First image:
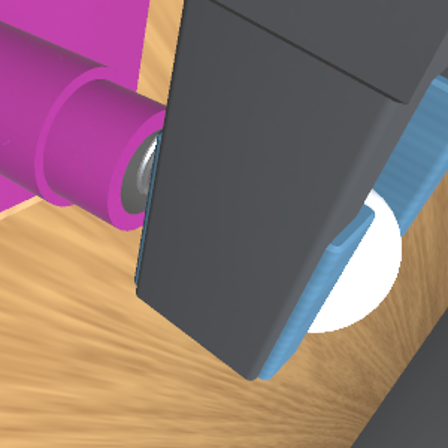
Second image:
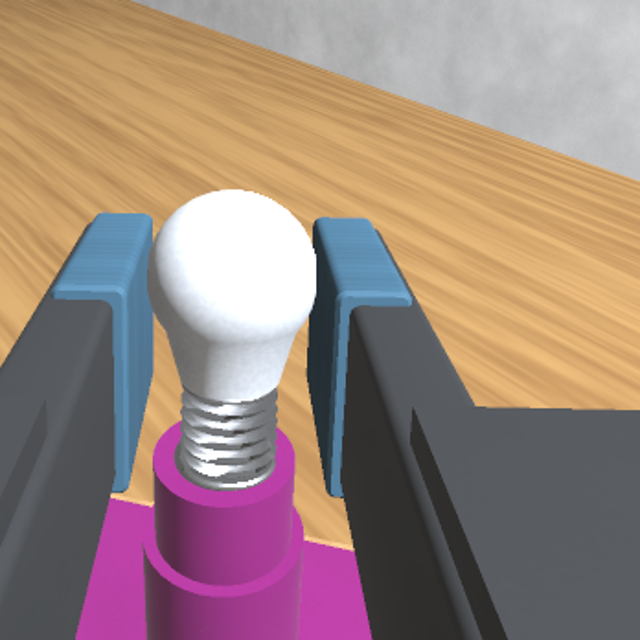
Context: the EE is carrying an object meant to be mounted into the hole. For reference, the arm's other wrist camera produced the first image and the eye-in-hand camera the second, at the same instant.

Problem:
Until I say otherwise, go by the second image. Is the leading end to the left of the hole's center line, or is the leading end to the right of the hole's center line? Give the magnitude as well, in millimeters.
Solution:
Right, 0.6 mm
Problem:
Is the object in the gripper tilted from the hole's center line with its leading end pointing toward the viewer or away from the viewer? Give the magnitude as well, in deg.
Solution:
Toward, 9.2°
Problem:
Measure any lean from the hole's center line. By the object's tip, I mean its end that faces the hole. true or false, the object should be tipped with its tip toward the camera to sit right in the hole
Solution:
false
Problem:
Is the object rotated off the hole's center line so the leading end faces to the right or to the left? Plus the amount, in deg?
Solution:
Left, 0.4°
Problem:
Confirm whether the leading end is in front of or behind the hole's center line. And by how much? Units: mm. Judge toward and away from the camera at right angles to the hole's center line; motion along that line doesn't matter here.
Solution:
In front, 5.8 mm
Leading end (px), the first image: (162, 153)
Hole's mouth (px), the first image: (150, 172)
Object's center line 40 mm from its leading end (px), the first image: (379, 297)
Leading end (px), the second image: (227, 465)
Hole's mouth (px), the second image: (224, 455)
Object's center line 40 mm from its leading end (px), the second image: (233, 196)
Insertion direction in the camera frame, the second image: [-0.01, 0.92, 0.40]
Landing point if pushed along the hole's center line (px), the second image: (227, 482)
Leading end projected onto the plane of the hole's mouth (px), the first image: (147, 146)
